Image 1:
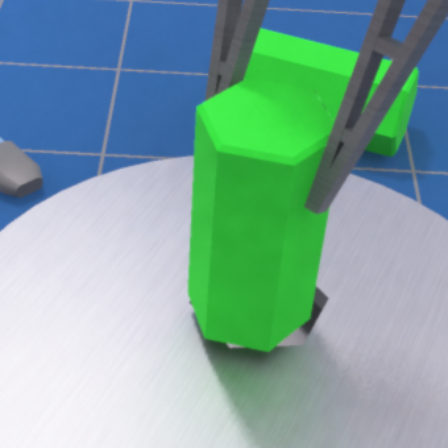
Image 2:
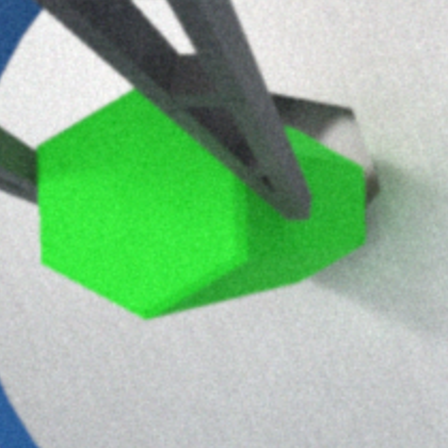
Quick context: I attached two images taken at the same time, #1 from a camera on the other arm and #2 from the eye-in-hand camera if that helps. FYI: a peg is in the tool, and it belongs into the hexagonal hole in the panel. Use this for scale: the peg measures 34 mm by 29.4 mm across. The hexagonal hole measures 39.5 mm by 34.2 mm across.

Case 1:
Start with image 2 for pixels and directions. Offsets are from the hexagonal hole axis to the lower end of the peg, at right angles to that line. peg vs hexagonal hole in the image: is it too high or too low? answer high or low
low

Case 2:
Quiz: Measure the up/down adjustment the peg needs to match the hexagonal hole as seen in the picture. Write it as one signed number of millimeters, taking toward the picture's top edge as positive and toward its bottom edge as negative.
+7.3 mm

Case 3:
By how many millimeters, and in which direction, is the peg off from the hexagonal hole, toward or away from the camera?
2.7 mm toward the camera

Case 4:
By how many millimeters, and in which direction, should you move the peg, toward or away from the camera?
2.7 mm away from the camera

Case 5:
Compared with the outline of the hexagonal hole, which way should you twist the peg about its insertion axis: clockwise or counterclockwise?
Twist it counterclockwise.

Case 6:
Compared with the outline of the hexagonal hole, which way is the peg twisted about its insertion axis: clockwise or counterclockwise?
It's twisted clockwise.

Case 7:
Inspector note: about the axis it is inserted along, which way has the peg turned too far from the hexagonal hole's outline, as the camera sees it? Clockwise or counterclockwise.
clockwise
